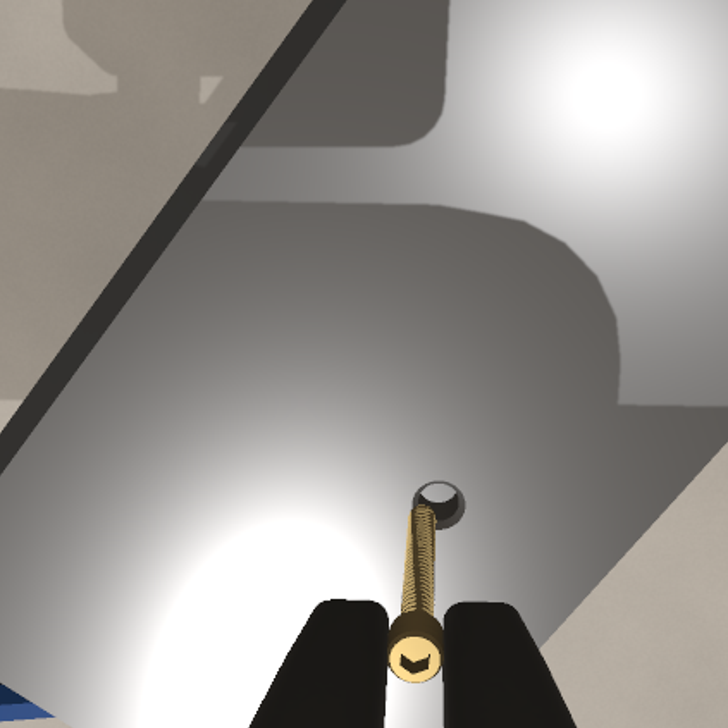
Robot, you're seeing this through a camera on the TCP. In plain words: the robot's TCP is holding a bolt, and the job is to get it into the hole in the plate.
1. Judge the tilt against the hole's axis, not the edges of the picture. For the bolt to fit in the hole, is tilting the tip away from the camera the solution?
No

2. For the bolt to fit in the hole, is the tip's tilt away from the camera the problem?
Yes

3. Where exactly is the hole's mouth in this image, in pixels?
(438, 505)

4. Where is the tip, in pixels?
(422, 517)

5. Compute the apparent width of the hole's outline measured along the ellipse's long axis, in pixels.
41 px

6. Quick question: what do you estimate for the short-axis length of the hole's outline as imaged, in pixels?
37 px

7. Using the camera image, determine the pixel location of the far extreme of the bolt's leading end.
(422, 530)

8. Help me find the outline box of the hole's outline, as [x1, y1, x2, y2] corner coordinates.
[418, 486, 459, 524]

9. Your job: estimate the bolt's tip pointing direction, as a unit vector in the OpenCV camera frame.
[0.02, -0.15, 0.99]

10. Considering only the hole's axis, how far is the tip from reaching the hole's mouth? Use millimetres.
2 mm

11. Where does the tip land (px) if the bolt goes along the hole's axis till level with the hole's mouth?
(422, 505)

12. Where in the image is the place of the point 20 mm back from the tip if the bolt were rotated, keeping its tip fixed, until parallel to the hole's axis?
(420, 648)

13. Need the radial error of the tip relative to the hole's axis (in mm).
2 mm
